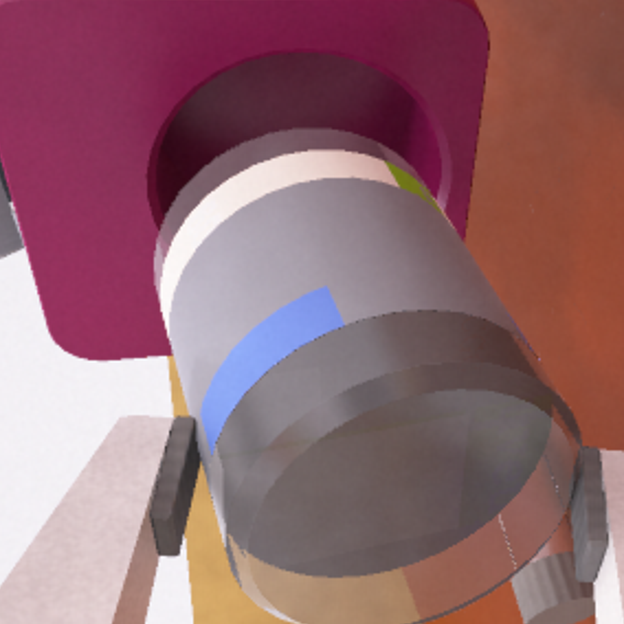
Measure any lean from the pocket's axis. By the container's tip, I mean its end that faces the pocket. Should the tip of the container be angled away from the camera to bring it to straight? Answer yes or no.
no
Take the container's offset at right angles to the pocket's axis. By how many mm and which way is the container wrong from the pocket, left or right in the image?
2.9 mm left
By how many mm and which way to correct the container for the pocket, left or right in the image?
2.9 mm right
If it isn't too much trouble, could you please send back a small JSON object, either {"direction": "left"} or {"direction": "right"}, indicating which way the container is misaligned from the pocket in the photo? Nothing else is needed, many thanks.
{"direction": "left"}
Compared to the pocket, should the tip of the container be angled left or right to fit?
Right.
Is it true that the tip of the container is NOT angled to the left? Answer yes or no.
no
